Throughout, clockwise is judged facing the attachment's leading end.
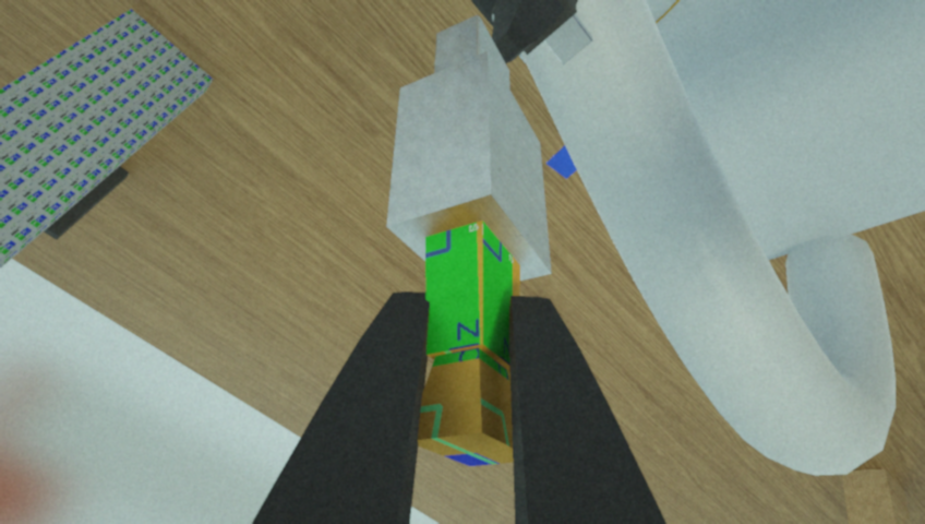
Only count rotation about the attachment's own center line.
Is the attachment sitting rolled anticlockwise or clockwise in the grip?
Clockwise
